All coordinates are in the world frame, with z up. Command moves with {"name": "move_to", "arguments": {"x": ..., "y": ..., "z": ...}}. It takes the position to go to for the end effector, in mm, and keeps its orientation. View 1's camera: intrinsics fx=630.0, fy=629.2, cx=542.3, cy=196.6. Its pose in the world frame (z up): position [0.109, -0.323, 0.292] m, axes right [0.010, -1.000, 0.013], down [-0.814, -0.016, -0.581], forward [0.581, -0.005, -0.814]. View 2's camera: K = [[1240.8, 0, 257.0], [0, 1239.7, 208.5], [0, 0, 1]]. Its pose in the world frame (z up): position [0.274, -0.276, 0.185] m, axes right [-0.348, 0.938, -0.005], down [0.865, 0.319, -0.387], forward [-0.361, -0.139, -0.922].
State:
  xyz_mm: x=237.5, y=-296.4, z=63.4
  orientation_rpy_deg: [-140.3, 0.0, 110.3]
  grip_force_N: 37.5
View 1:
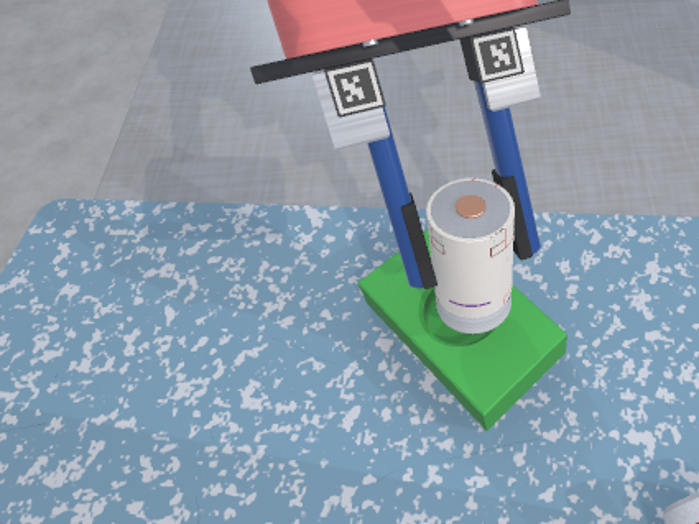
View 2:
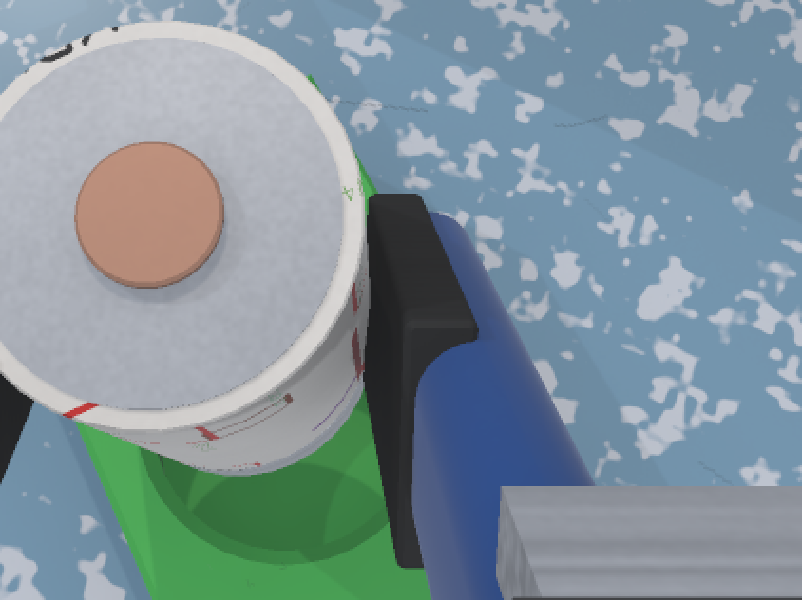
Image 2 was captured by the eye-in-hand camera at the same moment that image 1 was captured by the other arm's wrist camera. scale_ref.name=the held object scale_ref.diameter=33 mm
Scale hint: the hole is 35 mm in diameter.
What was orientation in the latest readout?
[-140.3, 0.0, 110.3]
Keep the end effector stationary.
{"name": "move_to", "arguments": {"x": 237.5, "y": -296.4, "z": 63.4}}
